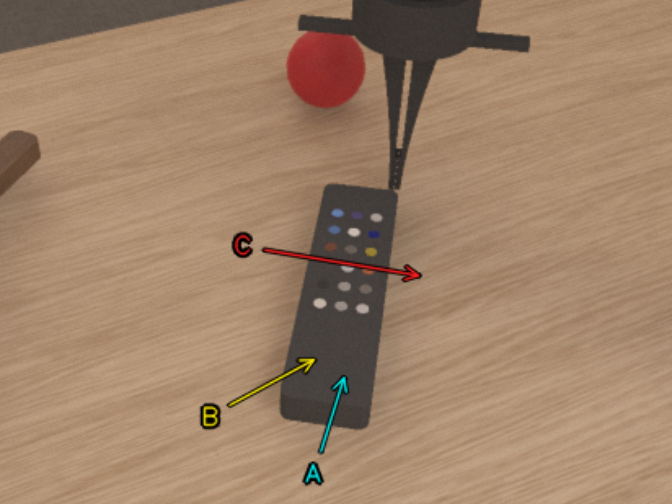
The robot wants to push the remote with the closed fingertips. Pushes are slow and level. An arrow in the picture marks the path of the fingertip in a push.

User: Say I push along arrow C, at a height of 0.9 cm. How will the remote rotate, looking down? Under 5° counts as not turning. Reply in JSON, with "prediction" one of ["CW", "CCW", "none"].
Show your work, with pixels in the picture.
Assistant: The push goes from (264, 249) to (418, 275).
In the picture, it goes mostly right.
The center of mass is at (344, 293).
The push's line passes above the center of mass.
Pushing right, above the center of mass, turns it clockwise.
Answer: {"prediction": "CW"}
